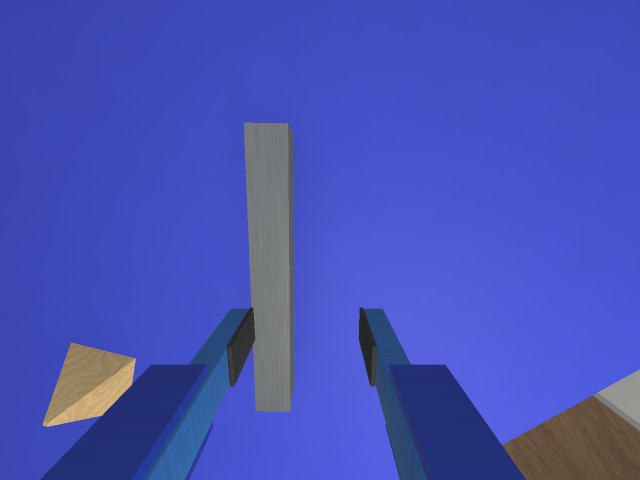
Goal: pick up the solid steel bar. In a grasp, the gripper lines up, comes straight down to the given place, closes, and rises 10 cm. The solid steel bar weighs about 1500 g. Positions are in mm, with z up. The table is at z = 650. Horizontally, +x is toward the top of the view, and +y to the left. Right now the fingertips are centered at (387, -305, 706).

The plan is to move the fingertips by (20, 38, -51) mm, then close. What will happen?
It's held firmly, and lifts cleanly.
